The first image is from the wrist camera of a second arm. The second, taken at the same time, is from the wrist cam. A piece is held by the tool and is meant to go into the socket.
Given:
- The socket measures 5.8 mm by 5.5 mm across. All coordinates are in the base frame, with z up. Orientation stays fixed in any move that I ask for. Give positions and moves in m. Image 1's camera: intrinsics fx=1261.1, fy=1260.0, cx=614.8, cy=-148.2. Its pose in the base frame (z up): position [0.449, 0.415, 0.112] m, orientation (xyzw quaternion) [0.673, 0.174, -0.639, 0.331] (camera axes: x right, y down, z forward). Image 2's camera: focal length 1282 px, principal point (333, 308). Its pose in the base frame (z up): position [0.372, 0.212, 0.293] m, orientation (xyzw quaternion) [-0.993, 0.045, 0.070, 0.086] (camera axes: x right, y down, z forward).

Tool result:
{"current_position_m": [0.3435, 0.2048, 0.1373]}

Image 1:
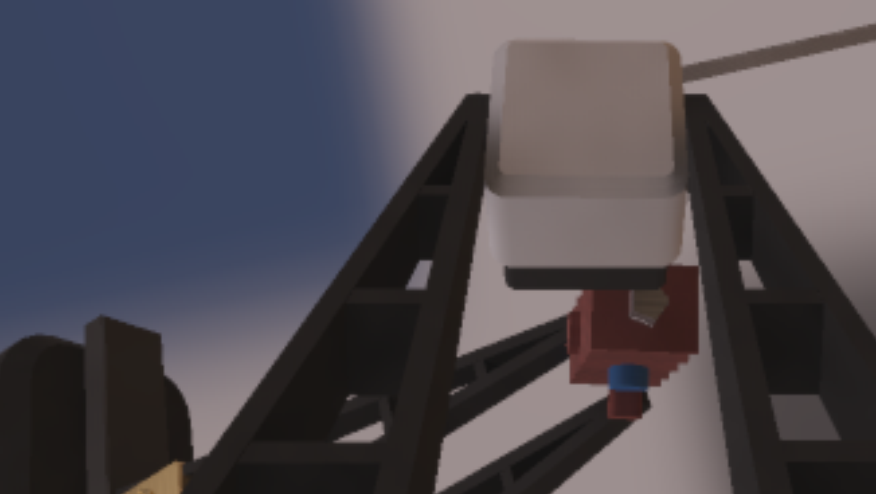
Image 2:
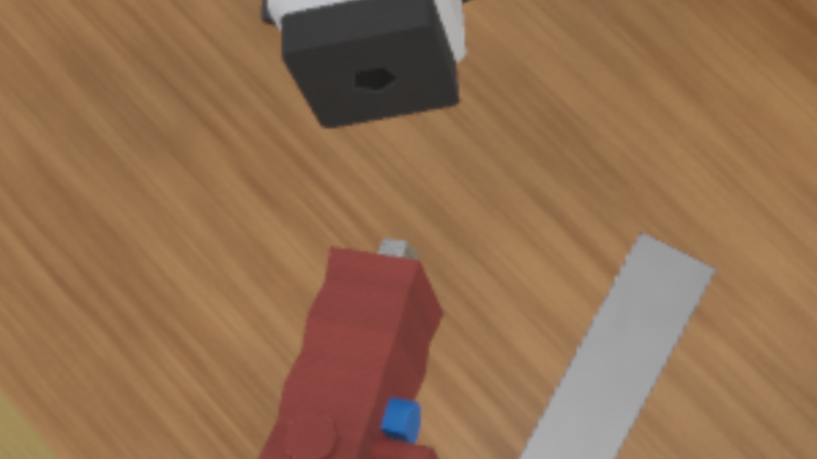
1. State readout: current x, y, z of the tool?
[0.3435, 0.2048, 0.1373]
